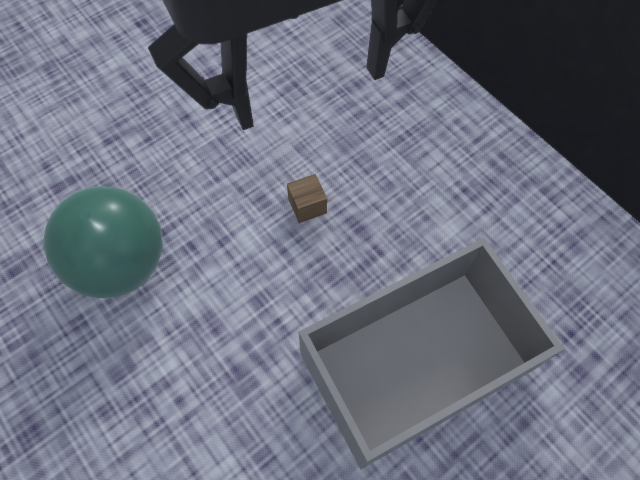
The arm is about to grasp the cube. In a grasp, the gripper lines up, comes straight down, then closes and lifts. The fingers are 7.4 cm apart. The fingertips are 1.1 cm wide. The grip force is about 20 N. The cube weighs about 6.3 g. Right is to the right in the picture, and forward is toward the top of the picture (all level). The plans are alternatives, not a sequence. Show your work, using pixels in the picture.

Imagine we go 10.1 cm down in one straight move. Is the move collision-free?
Path of the gripper's tip: (311, 96) to (312, 189)
Height above the table: 11.8 cm to 1.6 cm
Nothing is in the way.
Answer: Yes.

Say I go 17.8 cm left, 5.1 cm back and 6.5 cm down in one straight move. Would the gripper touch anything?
Path of the gripper's tip: (311, 96) to (22, 230)
Height above the table: 11.8 cm to 5.2 cm
After 17.0 cm, a finger hits the ball at (120, 196).
Answer: Yes.

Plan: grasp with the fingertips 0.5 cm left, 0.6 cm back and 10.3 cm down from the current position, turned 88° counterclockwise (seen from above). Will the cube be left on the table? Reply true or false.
Open fingertips: (286, 157) and (326, 241)
Their height above the table: 1.5 cm
Way in: clear.
The fingers overlap it by 0.7 cm from their tips.
Width at the pads: 2.1 cm
Once gripped, the pads press on it head-on.
Weight: about 6.3 g
Center of mass: (307, 198), 0.1 cm horizontally from the middle of where it's gripped
The pads can hold that.
Answer: false

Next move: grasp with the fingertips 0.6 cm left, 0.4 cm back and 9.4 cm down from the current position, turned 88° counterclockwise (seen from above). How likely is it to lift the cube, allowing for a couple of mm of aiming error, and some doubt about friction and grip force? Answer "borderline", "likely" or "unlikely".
Open fingertips: (284, 148) and (325, 232)
Their height above the table: 2.4 cm
Way in: clear.
Between the pads: nothing. They close 0.2 cm short of it.
Answer: unlikely

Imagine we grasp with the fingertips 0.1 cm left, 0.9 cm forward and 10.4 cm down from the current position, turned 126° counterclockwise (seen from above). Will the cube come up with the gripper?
Open fingertips: (266, 159) and (356, 201)
Their height above the table: 1.4 cm
Way in: clear.
The fingers overlap it by 0.8 cm from their tips.
They meet a corner or a slope.
That's too steep for friction to hold.
Answer: No.
